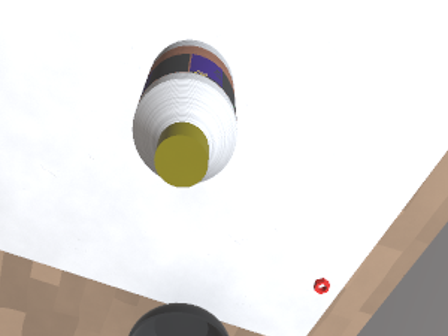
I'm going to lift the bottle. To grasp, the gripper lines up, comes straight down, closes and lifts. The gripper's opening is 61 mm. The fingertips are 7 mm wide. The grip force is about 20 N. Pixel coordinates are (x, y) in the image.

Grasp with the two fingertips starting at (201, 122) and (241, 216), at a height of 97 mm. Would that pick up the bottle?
No
